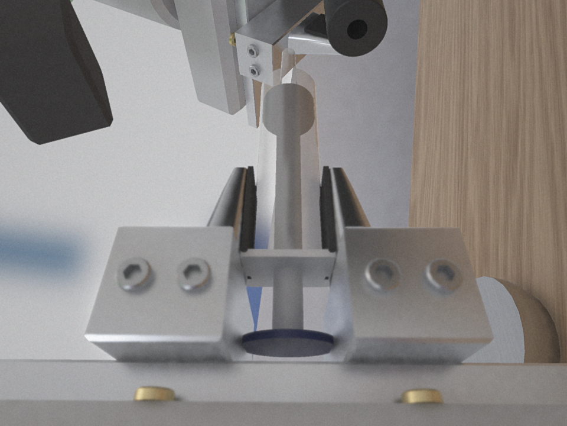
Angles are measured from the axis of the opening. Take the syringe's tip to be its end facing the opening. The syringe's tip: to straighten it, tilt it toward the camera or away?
Away, by 5°.
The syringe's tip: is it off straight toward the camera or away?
Toward, by 5°.
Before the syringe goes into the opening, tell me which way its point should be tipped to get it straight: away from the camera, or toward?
Away
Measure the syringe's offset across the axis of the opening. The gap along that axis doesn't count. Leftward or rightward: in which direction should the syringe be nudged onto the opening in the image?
Rightward
